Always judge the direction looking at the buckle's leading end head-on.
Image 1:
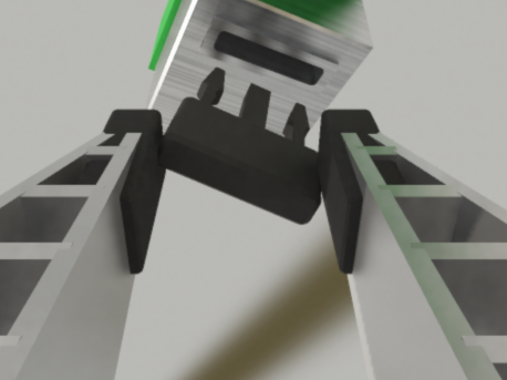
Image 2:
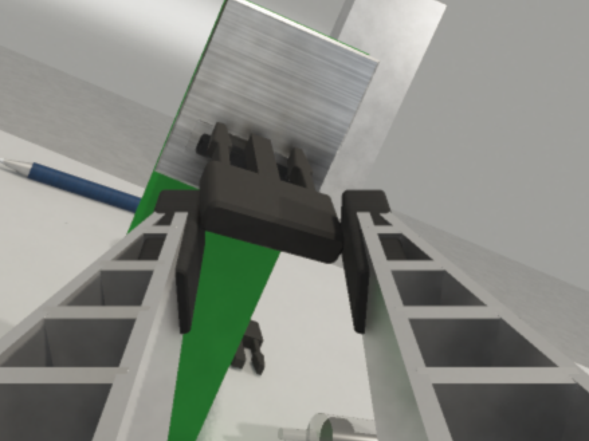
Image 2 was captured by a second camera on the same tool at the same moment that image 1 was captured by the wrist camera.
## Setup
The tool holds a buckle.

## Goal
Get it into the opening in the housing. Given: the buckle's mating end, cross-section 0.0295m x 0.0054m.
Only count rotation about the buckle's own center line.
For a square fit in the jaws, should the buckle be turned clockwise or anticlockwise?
clockwise
